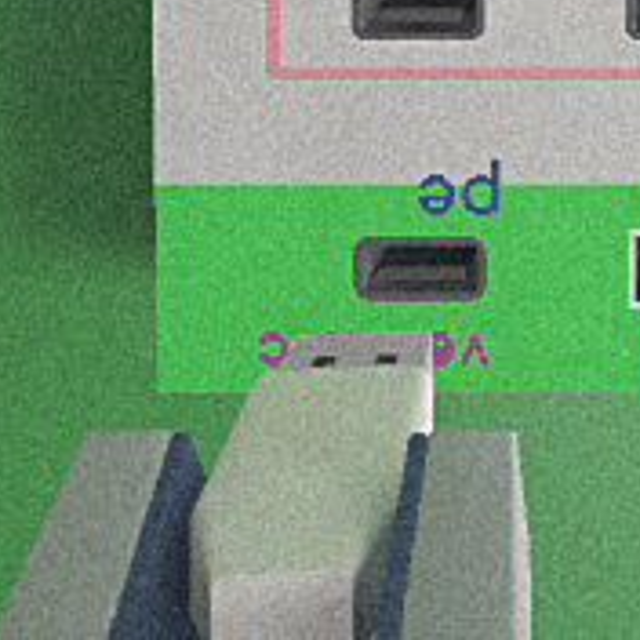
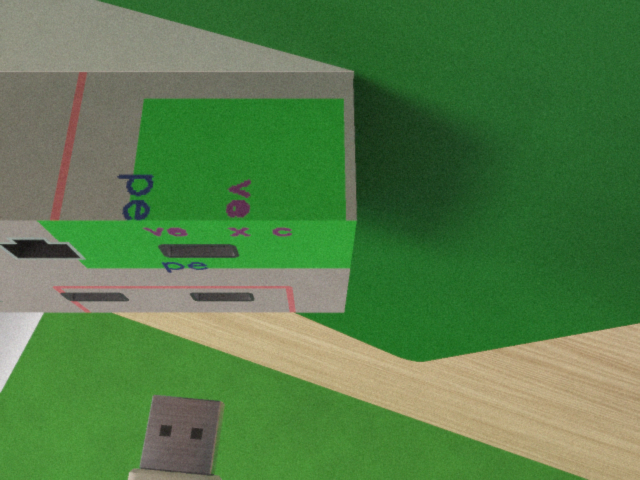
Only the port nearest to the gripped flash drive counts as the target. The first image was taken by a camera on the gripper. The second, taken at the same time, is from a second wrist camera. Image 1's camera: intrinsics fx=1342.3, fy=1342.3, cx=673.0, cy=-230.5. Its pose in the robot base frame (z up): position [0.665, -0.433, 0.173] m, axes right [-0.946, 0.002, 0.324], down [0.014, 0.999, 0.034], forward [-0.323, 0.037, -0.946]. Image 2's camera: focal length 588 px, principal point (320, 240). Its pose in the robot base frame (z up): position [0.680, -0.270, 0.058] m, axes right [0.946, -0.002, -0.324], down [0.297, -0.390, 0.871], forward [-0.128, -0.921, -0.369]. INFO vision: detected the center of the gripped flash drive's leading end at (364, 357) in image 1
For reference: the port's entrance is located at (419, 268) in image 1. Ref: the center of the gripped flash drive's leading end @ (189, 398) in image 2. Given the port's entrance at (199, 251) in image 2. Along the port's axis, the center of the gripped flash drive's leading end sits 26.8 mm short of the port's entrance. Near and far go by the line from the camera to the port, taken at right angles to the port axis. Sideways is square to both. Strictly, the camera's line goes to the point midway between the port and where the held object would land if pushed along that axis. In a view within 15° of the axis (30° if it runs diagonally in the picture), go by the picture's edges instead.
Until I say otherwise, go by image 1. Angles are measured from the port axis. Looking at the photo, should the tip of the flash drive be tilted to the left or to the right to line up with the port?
To the right.

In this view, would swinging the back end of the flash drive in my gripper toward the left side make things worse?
No

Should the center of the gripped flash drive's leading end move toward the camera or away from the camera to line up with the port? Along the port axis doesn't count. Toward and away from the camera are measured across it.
away

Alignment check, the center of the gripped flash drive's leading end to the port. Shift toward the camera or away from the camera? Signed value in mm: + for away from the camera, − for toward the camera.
2.8

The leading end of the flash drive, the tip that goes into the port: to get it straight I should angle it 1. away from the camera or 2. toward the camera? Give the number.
2
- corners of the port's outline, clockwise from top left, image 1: (361, 245), (477, 245), (478, 292), (362, 292)
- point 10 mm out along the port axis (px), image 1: (401, 308)
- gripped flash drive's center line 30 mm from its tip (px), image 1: (302, 553)
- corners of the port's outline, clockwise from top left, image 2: (162, 245), (231, 245), (234, 256), (168, 256)
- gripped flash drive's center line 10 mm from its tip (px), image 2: (179, 459)
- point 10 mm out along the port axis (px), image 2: (194, 302)
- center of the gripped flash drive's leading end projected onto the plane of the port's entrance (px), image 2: (201, 256)
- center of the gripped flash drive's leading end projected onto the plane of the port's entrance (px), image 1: (421, 241)
